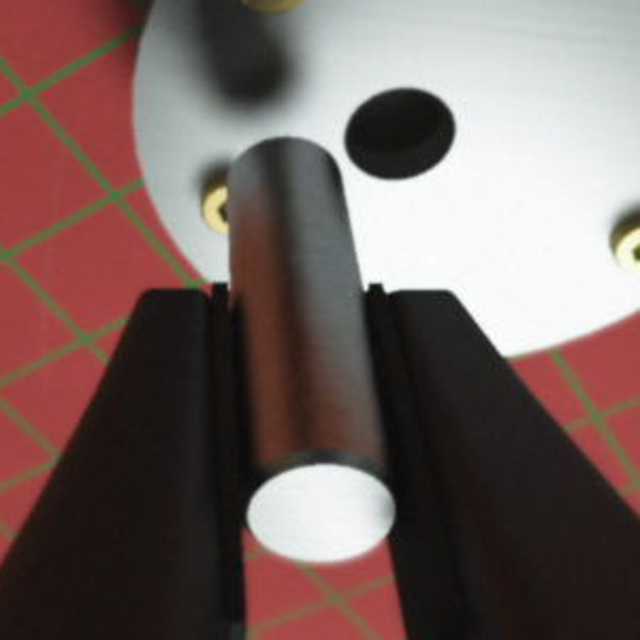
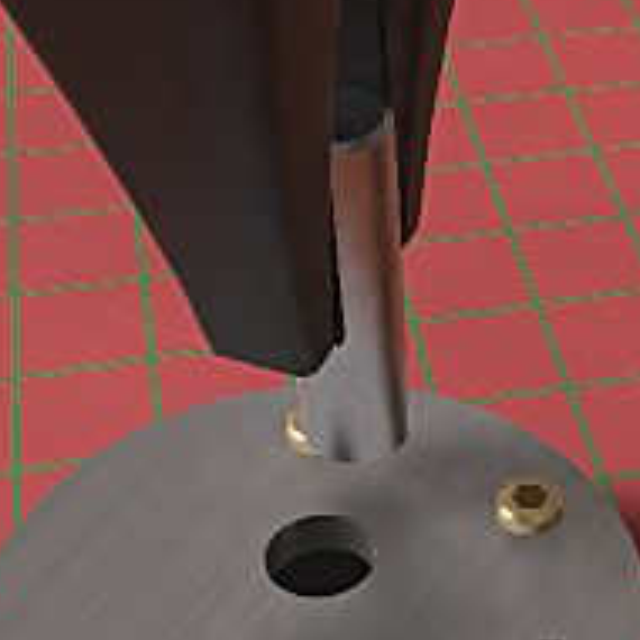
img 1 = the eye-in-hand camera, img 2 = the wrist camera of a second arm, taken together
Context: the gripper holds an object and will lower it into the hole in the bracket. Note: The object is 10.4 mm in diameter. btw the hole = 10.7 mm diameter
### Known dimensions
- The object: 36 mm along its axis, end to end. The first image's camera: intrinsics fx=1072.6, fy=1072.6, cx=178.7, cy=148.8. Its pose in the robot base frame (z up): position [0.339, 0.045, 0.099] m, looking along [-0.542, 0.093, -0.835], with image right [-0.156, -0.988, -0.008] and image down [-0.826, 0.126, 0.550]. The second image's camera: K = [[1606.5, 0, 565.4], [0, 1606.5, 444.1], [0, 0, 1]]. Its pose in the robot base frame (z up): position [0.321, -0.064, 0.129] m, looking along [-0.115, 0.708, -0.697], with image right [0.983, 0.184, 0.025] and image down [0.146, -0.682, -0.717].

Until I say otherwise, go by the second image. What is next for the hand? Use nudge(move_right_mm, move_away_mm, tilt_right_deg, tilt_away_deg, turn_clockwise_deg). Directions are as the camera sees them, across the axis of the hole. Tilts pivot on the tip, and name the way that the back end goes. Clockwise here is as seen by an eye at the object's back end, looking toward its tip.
nudge(-4.8, -10.2, 0, -1, 0)
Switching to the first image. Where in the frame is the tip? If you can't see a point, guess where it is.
[284, 180]
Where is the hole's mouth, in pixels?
[399, 135]
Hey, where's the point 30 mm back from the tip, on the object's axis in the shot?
[313, 440]
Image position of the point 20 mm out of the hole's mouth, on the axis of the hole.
[441, 273]
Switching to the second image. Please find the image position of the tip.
[357, 430]
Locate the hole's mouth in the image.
[320, 555]
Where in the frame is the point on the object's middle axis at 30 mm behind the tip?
[335, 173]
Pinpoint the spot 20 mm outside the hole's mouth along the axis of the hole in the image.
[301, 401]
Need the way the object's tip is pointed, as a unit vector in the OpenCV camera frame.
[-0.03, 0.72, 0.69]
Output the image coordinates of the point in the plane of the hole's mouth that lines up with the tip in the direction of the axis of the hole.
[361, 474]
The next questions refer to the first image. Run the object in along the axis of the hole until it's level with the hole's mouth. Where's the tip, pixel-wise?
[279, 143]
